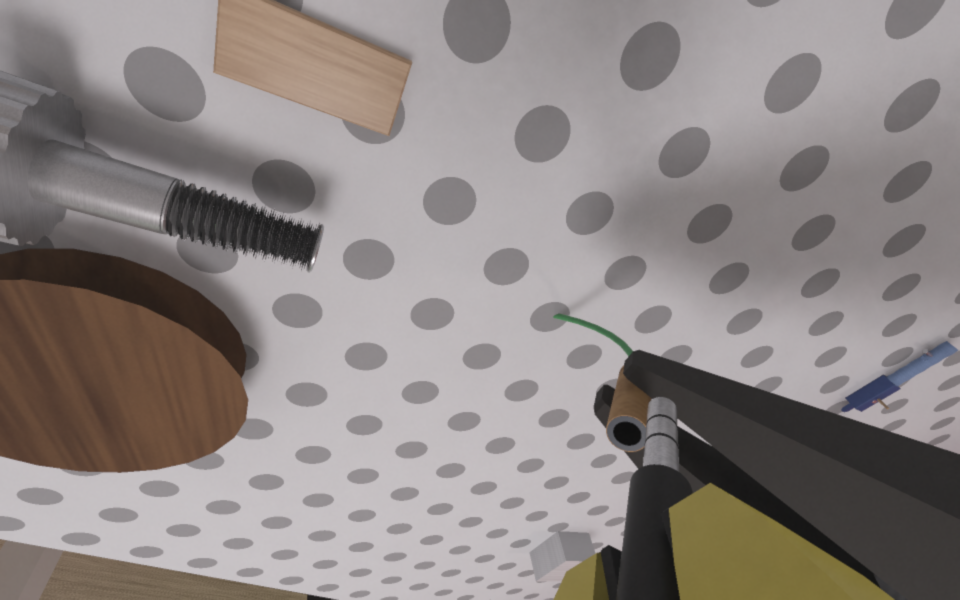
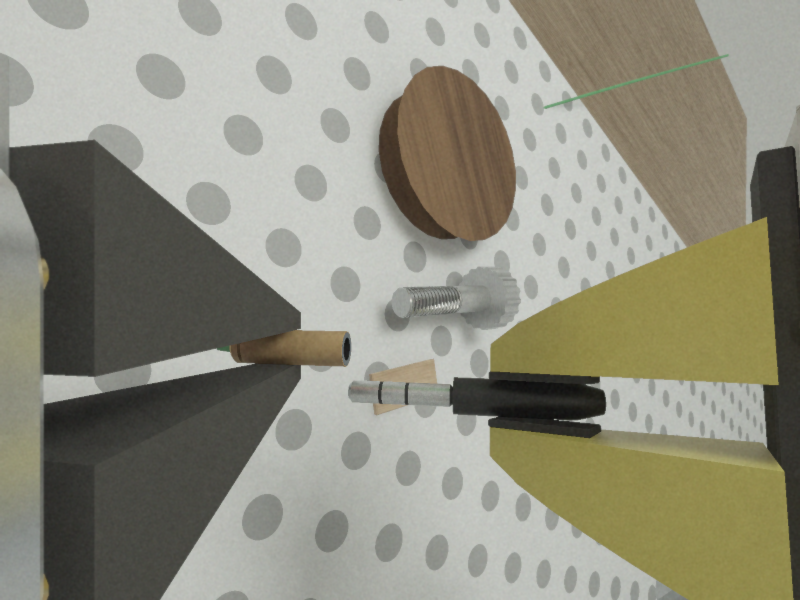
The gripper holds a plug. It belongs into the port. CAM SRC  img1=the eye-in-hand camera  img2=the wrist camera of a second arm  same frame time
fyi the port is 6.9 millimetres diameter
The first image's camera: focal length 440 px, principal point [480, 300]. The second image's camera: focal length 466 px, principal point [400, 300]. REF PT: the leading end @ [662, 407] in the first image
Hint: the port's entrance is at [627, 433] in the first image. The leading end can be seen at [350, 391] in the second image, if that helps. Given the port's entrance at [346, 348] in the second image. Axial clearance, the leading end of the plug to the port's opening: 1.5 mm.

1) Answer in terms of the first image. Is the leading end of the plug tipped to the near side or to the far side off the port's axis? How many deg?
0°

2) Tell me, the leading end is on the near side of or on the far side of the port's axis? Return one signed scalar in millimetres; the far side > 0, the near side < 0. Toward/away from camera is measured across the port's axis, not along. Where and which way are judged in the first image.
-10

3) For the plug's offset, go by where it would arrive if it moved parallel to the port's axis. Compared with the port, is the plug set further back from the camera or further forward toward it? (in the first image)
Further forward
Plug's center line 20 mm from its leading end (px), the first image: [661, 456]
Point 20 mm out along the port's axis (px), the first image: [619, 484]
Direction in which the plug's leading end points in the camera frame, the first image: [0.38, -0.27, 0.89]
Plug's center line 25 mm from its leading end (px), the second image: [435, 394]
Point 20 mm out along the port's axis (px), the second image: [414, 350]
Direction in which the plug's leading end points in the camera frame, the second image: [-0.99, -0.01, 0.17]
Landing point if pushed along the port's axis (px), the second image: [345, 390]
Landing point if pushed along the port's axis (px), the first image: [662, 404]
